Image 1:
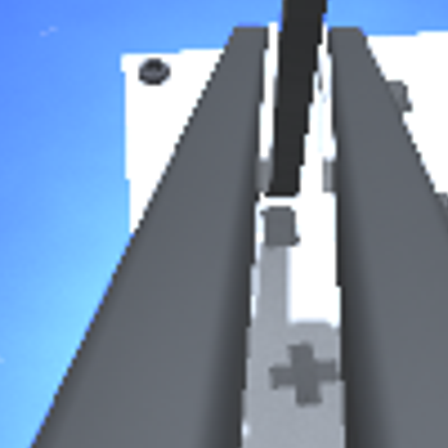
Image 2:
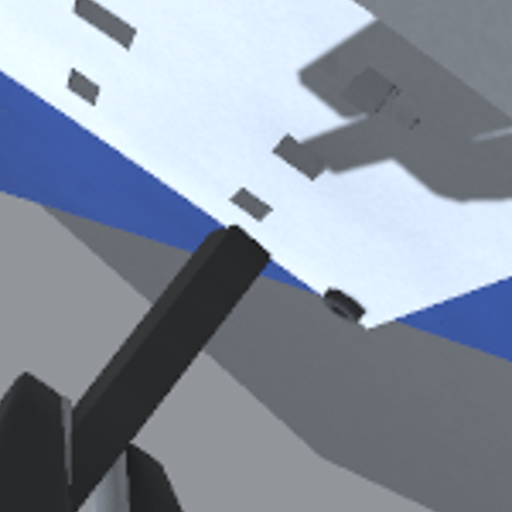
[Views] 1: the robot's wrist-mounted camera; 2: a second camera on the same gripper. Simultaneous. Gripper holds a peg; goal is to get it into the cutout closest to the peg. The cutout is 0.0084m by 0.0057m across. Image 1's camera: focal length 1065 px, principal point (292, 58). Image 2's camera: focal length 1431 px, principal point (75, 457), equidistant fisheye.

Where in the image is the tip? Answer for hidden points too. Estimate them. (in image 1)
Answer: (281, 180)
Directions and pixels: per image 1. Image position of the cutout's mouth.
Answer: (279, 226)
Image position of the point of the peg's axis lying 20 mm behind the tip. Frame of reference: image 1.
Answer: (292, 91)
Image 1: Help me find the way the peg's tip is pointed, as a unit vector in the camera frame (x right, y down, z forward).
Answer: [-0.09, 0.71, 0.70]
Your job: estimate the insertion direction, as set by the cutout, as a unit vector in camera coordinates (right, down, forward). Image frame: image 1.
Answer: [-0.03, 0.73, 0.68]
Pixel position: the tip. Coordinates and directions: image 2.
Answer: (242, 242)
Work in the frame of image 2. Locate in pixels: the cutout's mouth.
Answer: (300, 157)
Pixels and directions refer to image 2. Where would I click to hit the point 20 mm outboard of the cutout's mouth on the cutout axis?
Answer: (197, 307)
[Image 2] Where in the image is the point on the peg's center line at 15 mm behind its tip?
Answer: (157, 352)
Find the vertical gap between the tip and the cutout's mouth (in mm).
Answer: 11
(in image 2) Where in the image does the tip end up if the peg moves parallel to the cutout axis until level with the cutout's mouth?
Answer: (300, 157)
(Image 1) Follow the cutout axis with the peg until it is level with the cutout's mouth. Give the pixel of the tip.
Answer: (279, 226)
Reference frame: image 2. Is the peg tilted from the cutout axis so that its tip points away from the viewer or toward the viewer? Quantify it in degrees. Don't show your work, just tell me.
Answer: 2 deg away
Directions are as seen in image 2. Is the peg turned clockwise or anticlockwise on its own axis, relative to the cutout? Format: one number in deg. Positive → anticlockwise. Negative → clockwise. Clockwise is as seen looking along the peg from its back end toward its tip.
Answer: -9
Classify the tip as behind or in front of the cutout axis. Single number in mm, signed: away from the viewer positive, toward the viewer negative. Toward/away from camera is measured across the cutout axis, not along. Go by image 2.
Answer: 0
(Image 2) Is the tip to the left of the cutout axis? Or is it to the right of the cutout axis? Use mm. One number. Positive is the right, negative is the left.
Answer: 0
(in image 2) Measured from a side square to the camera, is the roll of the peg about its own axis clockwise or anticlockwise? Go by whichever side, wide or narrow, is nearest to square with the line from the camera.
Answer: clockwise
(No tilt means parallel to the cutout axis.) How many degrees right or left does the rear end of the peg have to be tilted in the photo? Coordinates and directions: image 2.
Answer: 3° right.
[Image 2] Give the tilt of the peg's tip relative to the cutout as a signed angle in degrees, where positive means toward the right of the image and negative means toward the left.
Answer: +3°
